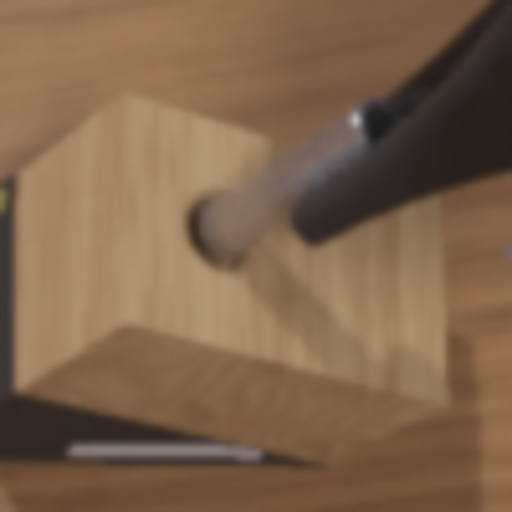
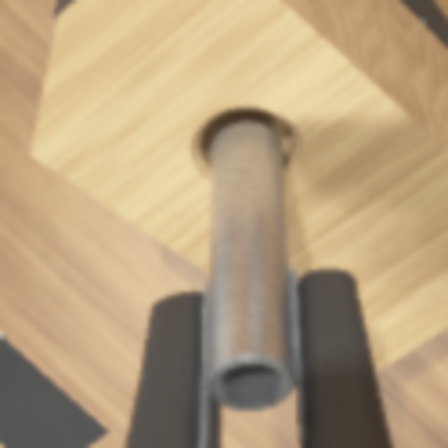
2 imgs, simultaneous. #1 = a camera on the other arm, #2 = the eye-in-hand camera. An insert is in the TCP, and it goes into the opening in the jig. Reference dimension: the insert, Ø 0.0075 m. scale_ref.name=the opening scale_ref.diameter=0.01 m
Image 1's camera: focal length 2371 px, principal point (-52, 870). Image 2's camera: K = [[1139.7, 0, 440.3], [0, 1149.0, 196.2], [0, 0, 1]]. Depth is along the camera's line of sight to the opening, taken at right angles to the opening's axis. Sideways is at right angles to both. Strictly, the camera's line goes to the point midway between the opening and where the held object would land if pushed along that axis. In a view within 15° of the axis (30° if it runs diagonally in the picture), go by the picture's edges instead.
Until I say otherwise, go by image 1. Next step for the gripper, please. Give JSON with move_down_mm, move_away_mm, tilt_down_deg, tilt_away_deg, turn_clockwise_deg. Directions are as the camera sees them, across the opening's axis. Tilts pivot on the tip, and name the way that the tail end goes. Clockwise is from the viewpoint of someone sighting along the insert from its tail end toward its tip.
{"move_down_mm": 0.1, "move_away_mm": 0.0, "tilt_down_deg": 0, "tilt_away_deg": 0, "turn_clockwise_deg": 0}
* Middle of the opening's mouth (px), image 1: (222, 231)
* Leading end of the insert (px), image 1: (222, 230)
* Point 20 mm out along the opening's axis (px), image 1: (321, 167)
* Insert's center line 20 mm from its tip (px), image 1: (321, 166)
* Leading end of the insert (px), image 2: (247, 150)
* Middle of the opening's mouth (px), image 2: (247, 150)
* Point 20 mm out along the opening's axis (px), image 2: (250, 288)
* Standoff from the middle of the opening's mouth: 0.2 mm
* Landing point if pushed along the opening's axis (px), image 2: (247, 149)
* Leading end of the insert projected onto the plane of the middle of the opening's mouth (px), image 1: (221, 230)
